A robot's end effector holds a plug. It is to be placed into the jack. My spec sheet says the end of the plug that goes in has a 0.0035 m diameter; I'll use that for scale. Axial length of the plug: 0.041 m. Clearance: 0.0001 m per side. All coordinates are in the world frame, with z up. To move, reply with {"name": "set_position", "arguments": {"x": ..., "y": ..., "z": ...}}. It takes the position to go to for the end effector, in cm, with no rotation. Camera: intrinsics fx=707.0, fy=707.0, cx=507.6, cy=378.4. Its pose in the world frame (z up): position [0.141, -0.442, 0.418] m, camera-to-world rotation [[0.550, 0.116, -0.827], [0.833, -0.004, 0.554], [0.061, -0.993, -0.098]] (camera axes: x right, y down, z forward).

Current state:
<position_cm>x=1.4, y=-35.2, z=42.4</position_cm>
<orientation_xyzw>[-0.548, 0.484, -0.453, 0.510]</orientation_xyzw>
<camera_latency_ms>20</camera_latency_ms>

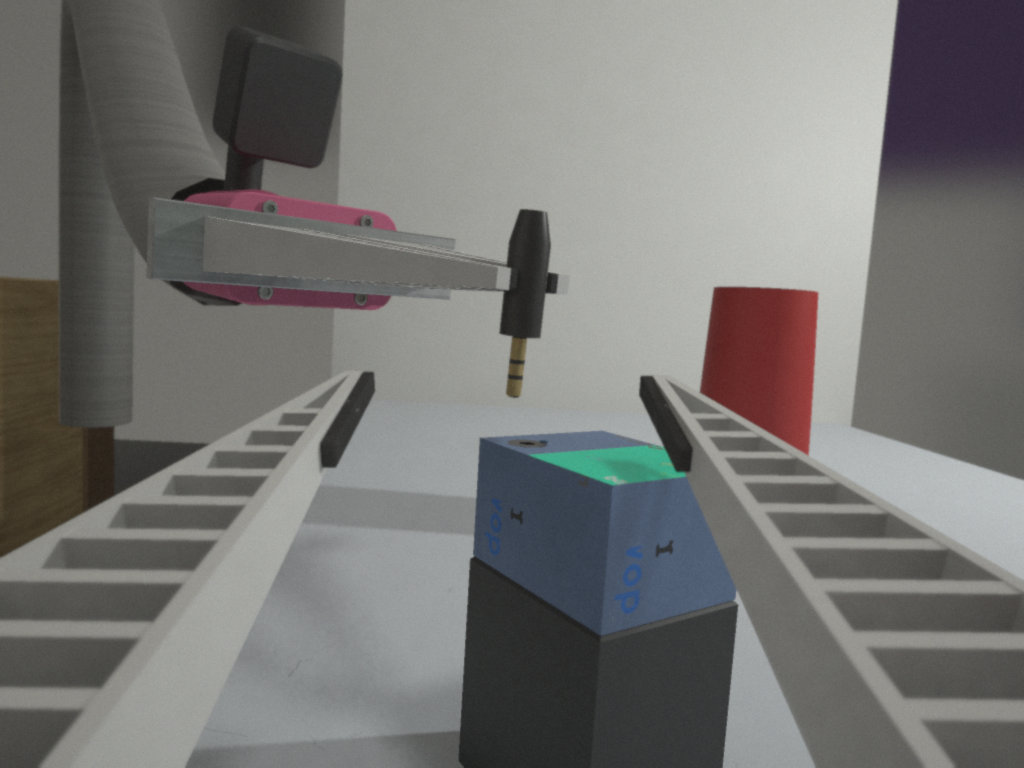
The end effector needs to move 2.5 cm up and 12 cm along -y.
{"name": "set_position", "arguments": {"x": 1.4, "y": -47.2, "z": 44.9}}
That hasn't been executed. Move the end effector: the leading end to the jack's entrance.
{"name": "set_position", "arguments": {"x": 1.5, "y": -34.8, "z": 41.3}}
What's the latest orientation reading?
[-0.548, 0.484, -0.453, 0.510]
